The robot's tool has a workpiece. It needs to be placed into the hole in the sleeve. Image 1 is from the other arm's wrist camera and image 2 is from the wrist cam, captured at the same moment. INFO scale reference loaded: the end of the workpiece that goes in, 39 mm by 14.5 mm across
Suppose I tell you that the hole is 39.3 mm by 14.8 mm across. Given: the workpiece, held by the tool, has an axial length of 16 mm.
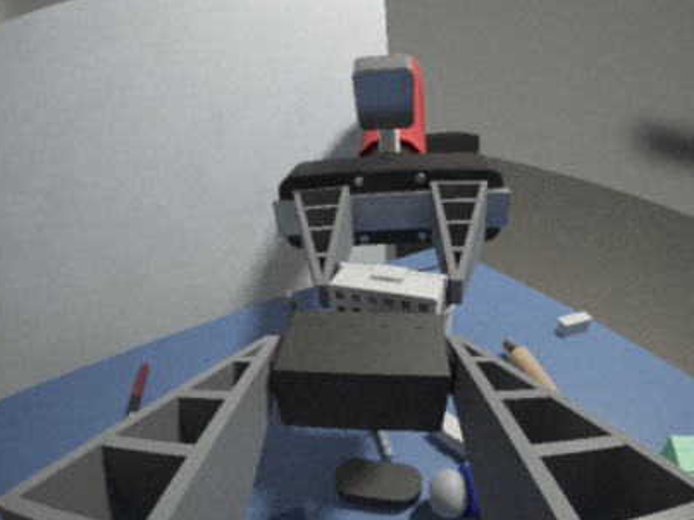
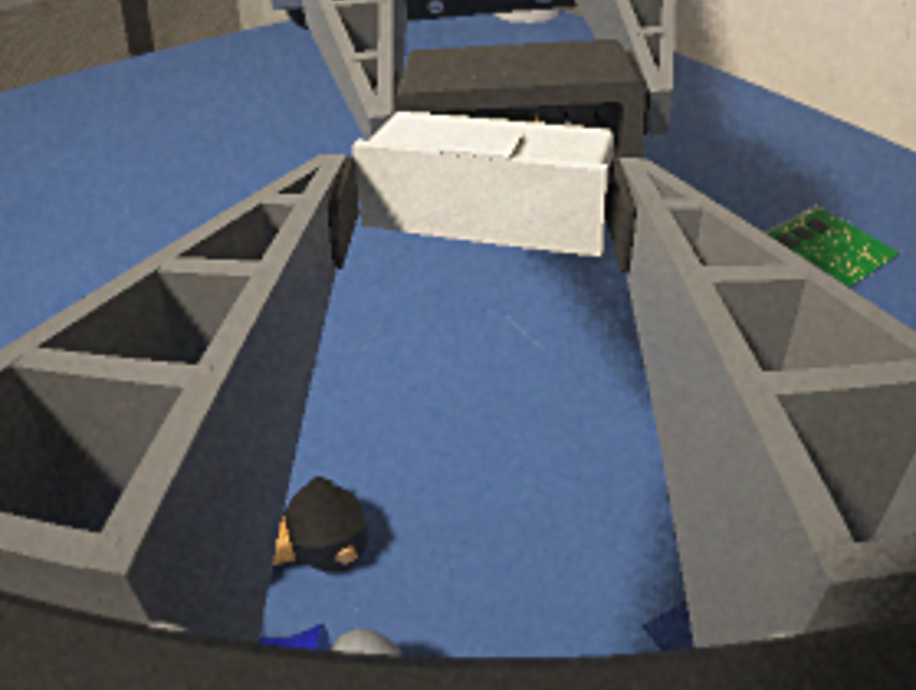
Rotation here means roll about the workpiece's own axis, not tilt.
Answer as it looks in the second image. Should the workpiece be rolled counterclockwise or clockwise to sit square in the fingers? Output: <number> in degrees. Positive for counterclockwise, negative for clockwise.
-2.1
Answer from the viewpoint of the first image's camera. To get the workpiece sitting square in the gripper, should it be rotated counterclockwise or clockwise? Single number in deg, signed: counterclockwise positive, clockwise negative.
2.1
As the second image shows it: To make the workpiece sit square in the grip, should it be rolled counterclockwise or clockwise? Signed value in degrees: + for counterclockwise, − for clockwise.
-2.1
